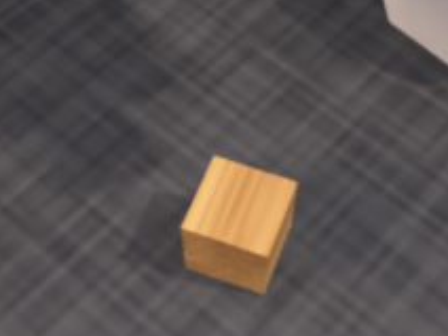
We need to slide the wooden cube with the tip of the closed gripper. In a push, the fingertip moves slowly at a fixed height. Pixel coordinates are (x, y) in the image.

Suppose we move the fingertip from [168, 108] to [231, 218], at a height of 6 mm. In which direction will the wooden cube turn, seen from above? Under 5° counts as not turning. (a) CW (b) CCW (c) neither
c

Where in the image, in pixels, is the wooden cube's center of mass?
[239, 226]

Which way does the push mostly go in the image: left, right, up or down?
down
